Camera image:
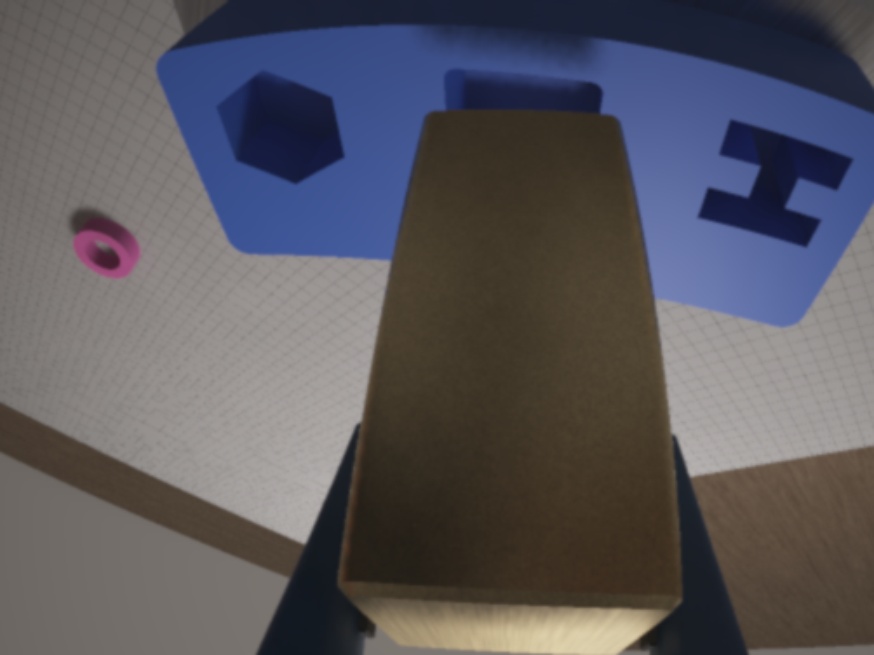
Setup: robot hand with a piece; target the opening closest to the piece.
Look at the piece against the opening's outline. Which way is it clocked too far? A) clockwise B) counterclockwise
B
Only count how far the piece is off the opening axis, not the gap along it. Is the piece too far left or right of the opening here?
right
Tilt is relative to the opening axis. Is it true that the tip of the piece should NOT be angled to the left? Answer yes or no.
yes
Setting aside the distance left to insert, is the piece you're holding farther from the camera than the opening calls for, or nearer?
Nearer
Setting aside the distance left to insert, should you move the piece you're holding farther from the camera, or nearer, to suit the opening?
Farther
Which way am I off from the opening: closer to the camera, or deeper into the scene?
Closer to the camera.
